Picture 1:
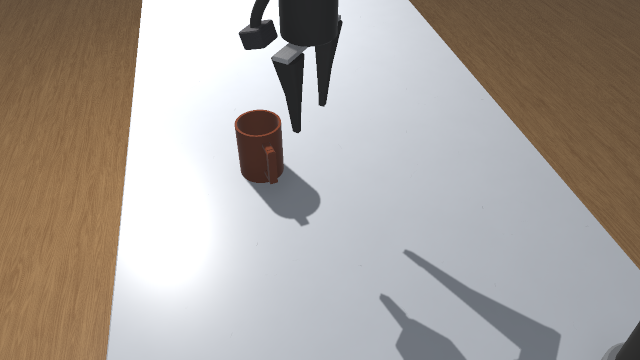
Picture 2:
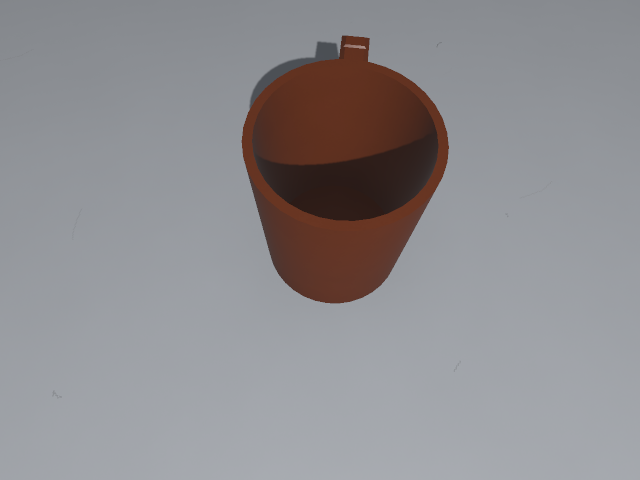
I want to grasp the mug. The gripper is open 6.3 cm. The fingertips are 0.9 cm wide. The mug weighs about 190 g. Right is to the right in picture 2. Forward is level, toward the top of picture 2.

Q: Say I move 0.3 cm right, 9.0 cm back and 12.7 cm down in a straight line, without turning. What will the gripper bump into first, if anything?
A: The mug
